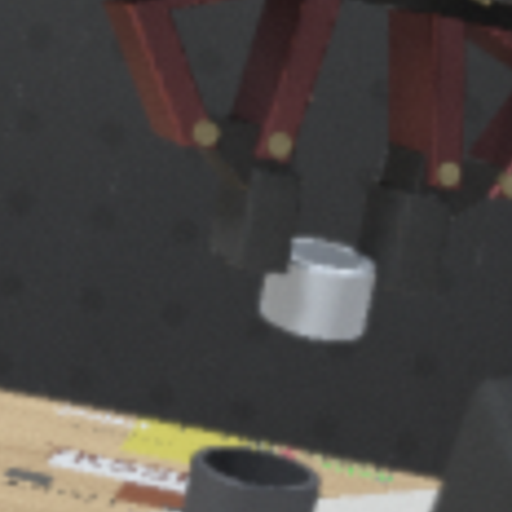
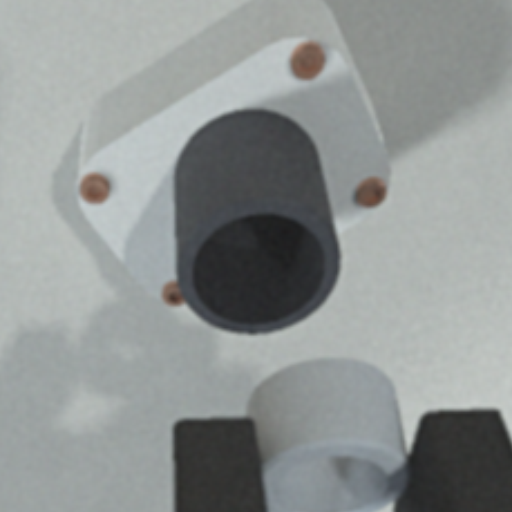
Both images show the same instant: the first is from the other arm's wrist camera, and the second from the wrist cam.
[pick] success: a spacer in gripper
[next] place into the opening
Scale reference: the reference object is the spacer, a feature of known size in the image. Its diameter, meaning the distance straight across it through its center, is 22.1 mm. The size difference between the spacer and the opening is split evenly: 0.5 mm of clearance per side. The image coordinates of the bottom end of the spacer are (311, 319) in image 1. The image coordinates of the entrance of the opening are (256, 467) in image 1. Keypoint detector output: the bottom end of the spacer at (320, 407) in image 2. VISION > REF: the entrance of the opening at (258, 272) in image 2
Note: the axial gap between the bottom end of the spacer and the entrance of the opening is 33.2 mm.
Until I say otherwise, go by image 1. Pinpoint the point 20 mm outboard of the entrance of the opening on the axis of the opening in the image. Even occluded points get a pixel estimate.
(272, 377)
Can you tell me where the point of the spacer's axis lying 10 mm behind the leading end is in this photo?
(320, 274)
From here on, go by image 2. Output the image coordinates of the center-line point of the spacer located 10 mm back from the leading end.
(327, 462)
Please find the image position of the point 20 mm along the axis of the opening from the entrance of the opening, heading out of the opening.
(268, 351)
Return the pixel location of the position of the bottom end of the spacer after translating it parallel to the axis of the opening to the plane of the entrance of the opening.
(296, 268)
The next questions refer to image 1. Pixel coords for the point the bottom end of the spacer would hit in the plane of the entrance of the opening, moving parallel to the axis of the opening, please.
(283, 467)
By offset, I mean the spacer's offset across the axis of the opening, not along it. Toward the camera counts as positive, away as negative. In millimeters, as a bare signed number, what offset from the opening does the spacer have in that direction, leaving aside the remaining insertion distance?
-3.1
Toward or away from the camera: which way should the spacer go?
Toward the camera
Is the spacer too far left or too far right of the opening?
right
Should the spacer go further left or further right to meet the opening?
left
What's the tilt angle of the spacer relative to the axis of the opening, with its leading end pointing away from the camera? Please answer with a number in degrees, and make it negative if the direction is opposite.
6.2
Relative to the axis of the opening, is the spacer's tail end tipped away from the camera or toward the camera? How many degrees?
Toward, 6.2°
